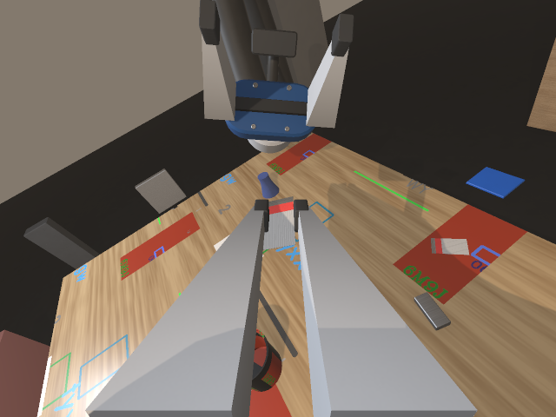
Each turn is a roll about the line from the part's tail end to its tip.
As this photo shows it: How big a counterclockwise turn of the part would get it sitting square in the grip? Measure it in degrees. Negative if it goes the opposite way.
-19
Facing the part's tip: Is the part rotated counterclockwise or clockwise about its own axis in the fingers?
Clockwise
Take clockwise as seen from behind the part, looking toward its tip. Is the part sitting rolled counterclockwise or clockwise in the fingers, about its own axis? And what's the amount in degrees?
Counterclockwise, 19°
